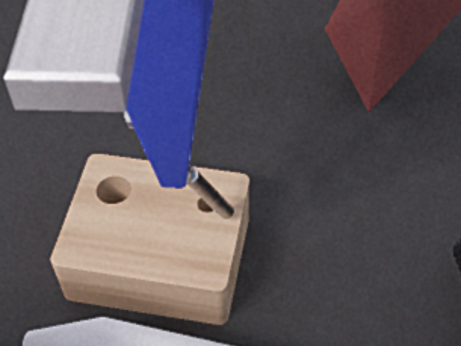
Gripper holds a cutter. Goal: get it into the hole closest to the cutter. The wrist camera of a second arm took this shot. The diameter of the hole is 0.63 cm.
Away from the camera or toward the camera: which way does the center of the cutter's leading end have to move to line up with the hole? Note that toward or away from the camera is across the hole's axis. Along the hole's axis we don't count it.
away
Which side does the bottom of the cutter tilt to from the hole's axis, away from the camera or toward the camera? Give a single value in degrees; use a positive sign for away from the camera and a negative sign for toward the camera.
12
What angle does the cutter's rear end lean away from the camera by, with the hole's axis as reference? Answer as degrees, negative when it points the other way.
-12
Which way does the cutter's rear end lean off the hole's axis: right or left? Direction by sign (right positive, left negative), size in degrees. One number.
-20
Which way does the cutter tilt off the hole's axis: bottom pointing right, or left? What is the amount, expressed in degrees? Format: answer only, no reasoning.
right, 20°
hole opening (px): (207, 203)
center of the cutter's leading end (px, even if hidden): (227, 212)
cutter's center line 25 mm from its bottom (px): (194, 179)
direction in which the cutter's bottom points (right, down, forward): [0.34, 0.38, 0.86]
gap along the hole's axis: 0.0031 m
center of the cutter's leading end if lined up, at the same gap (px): (207, 197)
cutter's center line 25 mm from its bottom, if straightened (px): (225, 159)
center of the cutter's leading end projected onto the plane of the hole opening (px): (227, 218)
